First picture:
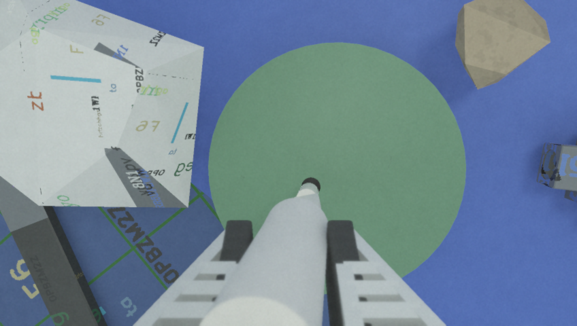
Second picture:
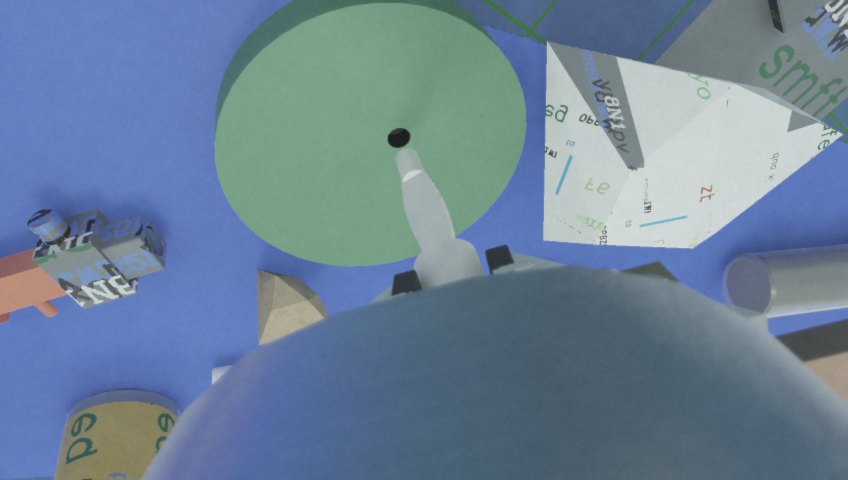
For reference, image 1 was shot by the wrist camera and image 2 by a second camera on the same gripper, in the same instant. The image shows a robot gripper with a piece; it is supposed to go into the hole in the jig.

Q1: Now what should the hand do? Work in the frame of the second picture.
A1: It's lined up and straight, so push it straight in.
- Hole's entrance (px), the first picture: (310, 186)
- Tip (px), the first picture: (308, 192)
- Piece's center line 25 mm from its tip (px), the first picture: (301, 213)
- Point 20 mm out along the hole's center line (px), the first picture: (306, 200)
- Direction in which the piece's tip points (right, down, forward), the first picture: [0.12, -0.15, 0.98]
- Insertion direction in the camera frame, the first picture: [0.12, -0.15, 0.98]
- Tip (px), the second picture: (406, 157)
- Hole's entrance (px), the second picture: (398, 138)
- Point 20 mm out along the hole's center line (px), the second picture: (416, 184)
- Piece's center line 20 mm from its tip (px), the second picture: (425, 207)
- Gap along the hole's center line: 8.6 mm
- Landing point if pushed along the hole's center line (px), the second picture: (399, 138)
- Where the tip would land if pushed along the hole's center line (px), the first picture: (310, 186)
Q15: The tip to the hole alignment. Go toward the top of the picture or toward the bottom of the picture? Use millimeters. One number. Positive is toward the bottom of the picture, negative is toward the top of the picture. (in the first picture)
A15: 0.0
